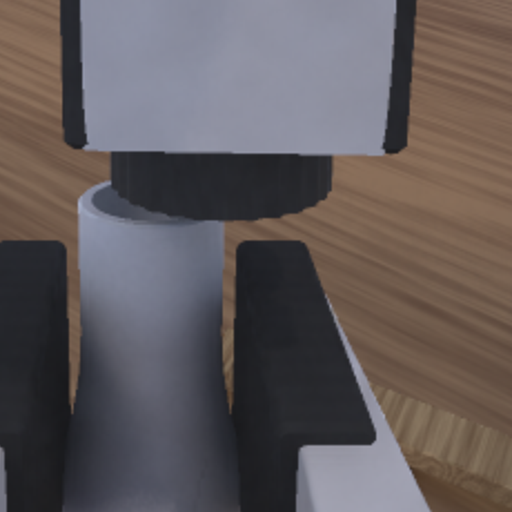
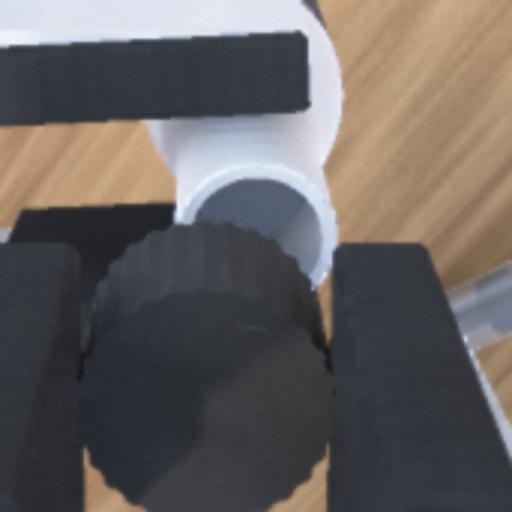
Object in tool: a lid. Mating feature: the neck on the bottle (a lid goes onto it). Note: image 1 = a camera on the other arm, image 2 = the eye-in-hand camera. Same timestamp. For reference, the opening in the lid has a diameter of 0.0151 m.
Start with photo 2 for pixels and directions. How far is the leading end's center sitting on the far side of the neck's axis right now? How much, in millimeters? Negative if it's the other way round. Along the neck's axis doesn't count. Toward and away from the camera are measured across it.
5.9

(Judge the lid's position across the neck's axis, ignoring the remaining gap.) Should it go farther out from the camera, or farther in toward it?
Farther in toward the camera, 5.9 mm.

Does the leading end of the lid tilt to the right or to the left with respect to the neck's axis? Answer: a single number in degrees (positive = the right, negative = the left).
0.1

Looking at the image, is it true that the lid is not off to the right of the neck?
Yes

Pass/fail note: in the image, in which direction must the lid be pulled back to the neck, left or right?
Right
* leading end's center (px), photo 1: (220, 180)
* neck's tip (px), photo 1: (151, 198)
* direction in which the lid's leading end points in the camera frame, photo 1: [0.00, 0.97, 0.24]
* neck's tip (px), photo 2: (256, 240)
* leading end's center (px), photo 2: (205, 328)
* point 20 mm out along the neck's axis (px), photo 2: (268, 368)
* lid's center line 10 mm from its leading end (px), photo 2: (205, 396)
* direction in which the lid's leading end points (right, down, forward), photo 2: [-0.01, -0.23, 0.97]
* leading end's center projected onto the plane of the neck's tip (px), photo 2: (205, 309)
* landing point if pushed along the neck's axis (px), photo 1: (219, 216)
